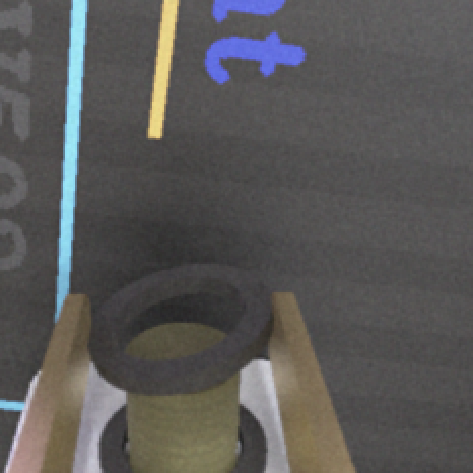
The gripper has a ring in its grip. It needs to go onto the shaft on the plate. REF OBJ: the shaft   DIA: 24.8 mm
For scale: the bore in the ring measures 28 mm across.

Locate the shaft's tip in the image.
(182, 355)
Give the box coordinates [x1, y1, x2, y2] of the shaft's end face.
[123, 322, 241, 394]
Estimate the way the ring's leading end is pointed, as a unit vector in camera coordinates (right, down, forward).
[0.22, 0.84, 0.50]
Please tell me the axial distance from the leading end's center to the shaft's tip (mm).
6.1 mm
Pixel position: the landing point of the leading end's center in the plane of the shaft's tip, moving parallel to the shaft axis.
(182, 355)
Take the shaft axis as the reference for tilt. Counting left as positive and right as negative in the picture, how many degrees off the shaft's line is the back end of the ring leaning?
13°
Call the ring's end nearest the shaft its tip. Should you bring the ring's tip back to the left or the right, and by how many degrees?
The left, 13°
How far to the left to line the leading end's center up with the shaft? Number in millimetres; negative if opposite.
0.0
